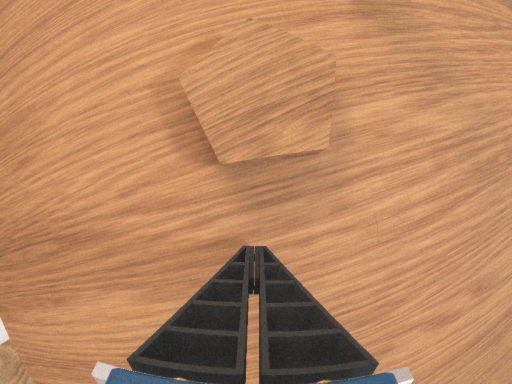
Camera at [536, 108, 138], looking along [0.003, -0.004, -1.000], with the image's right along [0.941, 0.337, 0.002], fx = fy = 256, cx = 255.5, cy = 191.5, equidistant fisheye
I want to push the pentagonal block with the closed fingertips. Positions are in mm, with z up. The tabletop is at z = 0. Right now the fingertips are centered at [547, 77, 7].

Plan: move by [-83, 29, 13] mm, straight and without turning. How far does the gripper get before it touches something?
All the way
